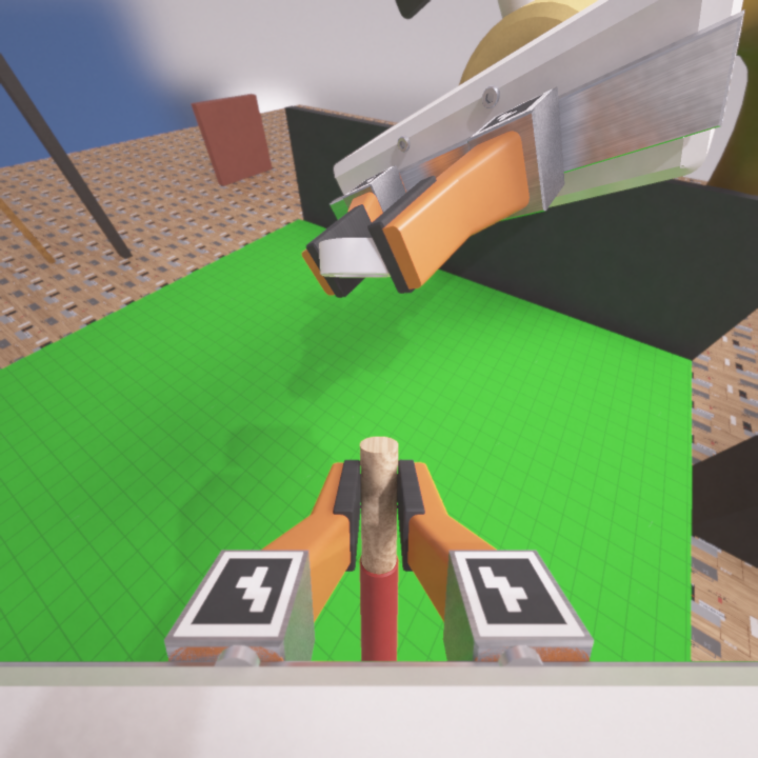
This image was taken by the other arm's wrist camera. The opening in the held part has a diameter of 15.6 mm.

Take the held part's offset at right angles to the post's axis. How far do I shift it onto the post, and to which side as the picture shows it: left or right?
5.1 mm to the right
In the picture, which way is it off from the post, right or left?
left
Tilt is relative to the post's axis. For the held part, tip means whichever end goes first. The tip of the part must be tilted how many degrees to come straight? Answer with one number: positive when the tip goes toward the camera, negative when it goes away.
+4°
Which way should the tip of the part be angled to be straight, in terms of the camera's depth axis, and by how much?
Toward the camera, 4°
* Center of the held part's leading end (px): (361, 275)
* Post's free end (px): (379, 444)
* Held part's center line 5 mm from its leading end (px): (360, 257)
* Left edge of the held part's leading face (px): (321, 275)
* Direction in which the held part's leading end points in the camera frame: [0.00, 0.96, 0.28]
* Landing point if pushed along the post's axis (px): (363, 443)
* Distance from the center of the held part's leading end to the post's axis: 5.2 mm
